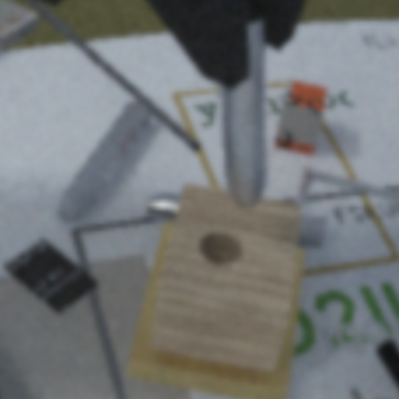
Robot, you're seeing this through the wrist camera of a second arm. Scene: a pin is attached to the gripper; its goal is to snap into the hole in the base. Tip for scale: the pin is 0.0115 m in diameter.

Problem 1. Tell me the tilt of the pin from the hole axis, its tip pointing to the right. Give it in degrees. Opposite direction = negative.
9

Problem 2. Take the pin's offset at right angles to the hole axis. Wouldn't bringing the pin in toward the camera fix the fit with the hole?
No

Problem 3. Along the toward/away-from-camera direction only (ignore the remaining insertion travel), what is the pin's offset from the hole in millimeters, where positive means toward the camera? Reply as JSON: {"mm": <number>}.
{"mm": 2.7}
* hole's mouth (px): (220, 248)
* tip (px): (246, 199)
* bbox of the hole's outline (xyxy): [198, 232, 242, 264]
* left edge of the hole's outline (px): (199, 243)
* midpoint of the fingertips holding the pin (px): (248, 57)
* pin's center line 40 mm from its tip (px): (242, 90)
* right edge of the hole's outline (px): (242, 252)
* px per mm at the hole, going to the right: 3.3
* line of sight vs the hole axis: 42 degrees
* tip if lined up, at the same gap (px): (231, 189)
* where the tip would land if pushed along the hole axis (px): (234, 257)
